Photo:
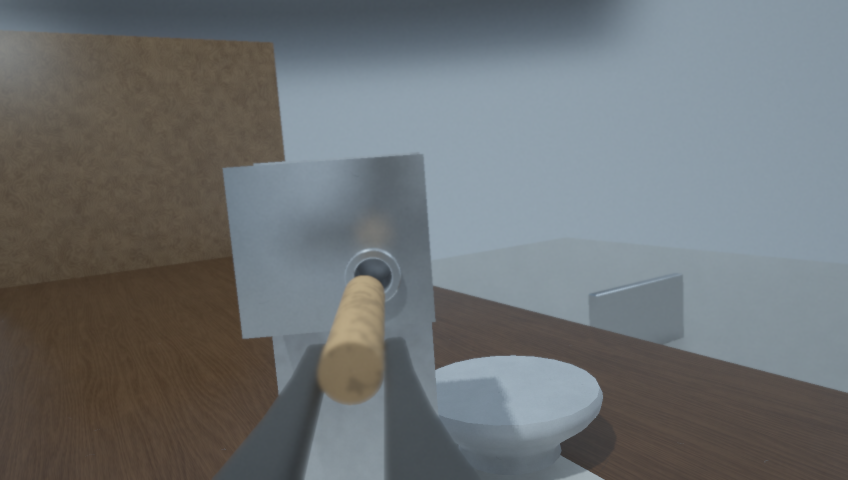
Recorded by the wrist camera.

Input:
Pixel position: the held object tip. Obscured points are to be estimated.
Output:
[364, 295]
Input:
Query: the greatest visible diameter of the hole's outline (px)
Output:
38
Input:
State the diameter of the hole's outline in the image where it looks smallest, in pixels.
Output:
37
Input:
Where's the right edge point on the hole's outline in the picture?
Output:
[391, 277]
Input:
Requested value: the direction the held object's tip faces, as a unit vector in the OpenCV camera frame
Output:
[-0.07, -0.13, 0.99]
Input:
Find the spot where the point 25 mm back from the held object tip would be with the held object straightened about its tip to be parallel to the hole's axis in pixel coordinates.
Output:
[360, 319]
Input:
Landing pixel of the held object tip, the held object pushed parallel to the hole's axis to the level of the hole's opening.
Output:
[368, 269]
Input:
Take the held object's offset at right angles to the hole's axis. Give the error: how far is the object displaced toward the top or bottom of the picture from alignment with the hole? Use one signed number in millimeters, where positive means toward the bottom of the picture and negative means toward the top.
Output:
-2.7 mm
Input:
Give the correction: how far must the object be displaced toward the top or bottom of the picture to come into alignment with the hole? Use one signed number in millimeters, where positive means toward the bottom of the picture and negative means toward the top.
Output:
+2.7 mm
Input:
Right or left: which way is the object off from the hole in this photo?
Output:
It's off to the left.
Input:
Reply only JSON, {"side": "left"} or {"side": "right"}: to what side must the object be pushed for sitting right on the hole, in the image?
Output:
{"side": "right"}
